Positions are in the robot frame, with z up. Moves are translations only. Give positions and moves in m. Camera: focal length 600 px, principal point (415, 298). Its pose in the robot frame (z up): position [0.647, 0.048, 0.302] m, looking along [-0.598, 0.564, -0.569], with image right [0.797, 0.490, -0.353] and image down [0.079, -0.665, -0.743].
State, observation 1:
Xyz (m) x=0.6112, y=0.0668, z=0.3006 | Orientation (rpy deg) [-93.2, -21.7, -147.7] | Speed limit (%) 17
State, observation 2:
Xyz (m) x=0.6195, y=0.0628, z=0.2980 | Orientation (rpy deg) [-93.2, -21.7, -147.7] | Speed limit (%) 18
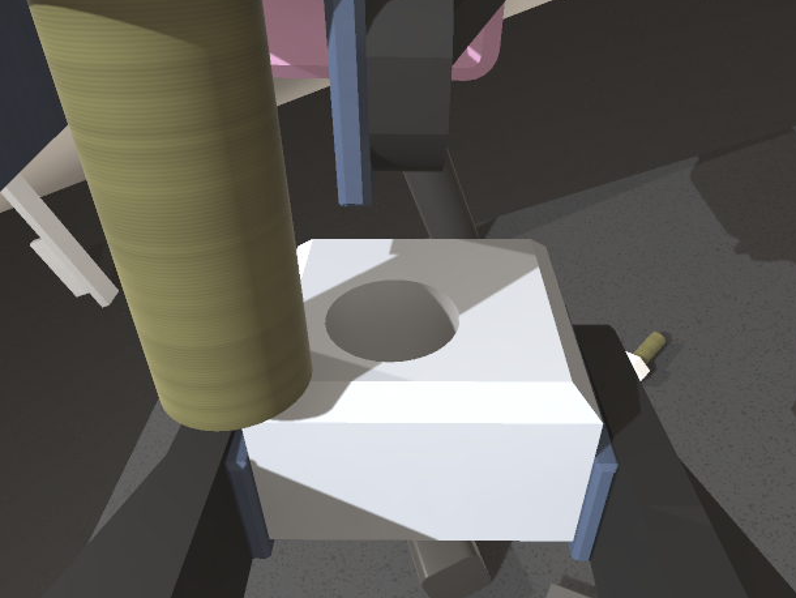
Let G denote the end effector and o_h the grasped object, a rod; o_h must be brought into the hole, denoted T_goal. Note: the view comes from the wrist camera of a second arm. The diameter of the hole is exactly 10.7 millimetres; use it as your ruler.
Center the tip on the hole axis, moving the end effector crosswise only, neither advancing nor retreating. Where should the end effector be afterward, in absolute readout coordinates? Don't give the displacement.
x=0.6237, y=0.0744, z=0.2942
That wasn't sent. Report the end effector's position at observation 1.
x=0.6112, y=0.0668, z=0.3006
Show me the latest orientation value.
[-93.2, -21.7, -147.7]
